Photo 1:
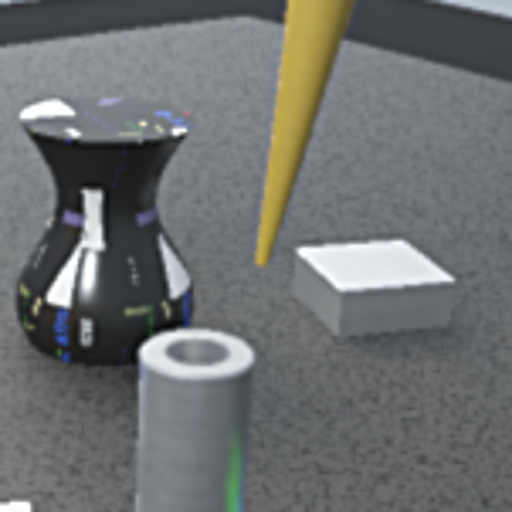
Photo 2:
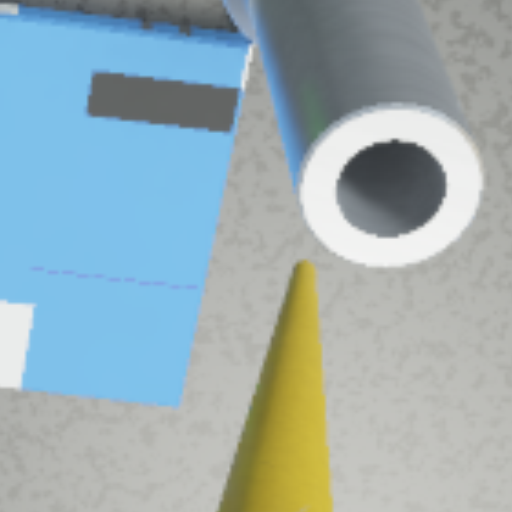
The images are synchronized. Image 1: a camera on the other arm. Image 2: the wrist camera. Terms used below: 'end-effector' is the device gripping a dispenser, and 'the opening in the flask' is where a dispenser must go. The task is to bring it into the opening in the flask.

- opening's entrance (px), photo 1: (197, 352)
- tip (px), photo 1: (261, 264)
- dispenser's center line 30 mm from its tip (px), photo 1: (312, 42)
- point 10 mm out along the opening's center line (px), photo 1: (200, 282)
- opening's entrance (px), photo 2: (391, 189)
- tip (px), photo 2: (304, 270)
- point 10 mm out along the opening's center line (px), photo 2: (410, 251)
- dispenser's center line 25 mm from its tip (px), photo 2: (282, 457)
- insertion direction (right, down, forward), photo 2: [0.01, -0.42, 0.91]
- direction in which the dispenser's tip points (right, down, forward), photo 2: [0.18, -0.42, 0.89]
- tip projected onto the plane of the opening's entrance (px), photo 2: (286, 195)
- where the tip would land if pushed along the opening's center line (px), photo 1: (256, 345)
